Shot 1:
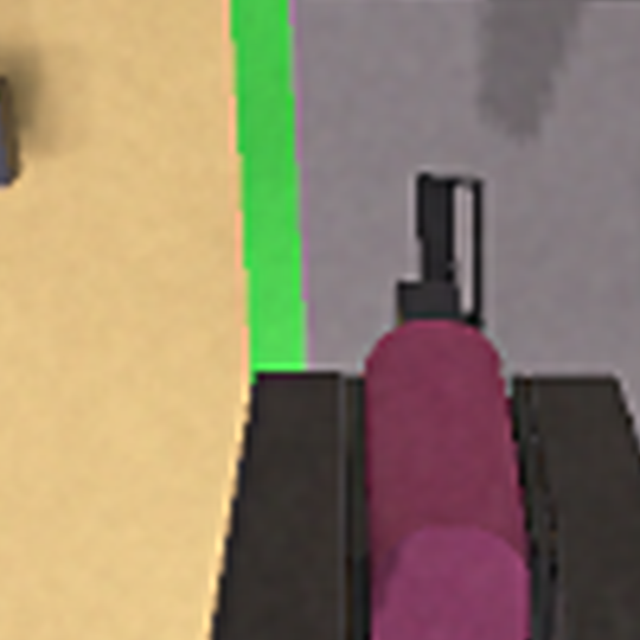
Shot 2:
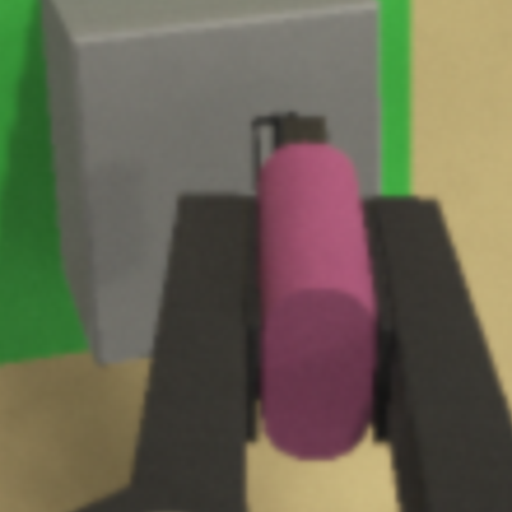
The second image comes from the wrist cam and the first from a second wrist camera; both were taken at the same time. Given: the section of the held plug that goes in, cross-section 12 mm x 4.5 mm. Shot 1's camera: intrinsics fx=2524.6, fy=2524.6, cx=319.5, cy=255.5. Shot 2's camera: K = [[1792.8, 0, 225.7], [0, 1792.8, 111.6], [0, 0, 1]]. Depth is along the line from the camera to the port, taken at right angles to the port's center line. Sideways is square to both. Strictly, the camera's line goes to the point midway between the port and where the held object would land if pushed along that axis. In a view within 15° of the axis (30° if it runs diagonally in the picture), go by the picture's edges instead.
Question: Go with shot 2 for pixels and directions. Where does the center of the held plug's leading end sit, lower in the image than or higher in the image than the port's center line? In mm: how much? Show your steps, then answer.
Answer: Leading end at (301, 170), port at (276, 169)
Gap along the axis ≈ 9.6 mm
Pushed straight in, it lands at (276, 134)
Its miss has a component of 34.3 px up in the image
Scale that way ≈ 8.76 px/mm
Offset = 34.3 / 8.76 = 3.9 mm
Answer: higher, 3.9 mm

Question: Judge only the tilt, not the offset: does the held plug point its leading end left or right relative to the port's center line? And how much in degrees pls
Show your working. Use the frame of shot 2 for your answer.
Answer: Leading end at (301, 170)
30 mm back along its center line: (313, 317)
If it were straight, that would be at (396, 308)
The difference has a component of 81.0 px left
At about 11.38 px/mm, that's 81.0 / 11.38 = 7.1 mm
Its back end leans asin(7.1 / 30) = 14° that way, so its leading end points right
Answer: right, 14 degrees

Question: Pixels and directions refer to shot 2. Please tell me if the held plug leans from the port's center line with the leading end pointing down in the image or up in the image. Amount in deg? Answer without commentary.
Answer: up, 1 degree
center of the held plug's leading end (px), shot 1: (424, 356)
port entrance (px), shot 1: (450, 253)
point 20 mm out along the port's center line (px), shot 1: (392, 369)
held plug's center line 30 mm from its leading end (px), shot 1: (441, 566)
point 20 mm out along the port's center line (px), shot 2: (331, 250)
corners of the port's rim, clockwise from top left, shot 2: (252, 117), (298, 111), (300, 219), (256, 225)
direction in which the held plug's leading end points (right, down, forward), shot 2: [0.00, -0.38, 0.92]
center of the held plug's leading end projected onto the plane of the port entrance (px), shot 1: (451, 302)
